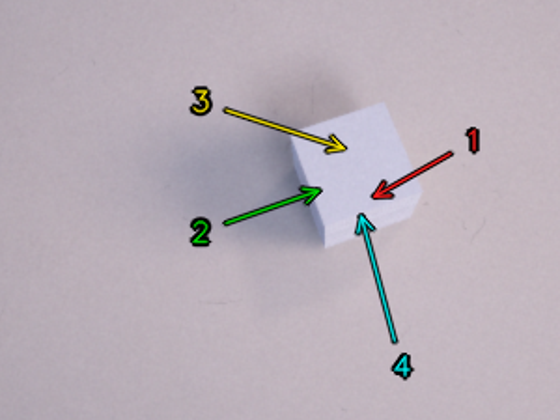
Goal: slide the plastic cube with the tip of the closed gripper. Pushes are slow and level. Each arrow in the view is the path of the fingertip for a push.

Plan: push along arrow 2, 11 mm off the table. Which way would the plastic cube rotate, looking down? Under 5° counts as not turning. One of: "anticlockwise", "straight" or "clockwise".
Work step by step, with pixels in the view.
The push goes from [225, 223] to [318, 190].
In the view, it goes mostly right.
The center of mass is at [353, 177].
The push's line passes through the center of mass.
Pushing right, through the center of mass, slides it with almost no turn.
Answer: straight
